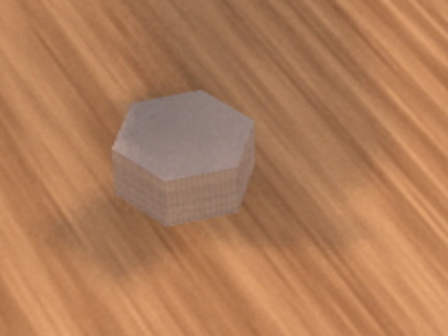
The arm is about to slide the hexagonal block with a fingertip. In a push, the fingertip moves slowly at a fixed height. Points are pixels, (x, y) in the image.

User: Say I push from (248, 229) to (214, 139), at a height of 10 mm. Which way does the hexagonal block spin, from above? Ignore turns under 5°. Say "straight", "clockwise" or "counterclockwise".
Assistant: counterclockwise
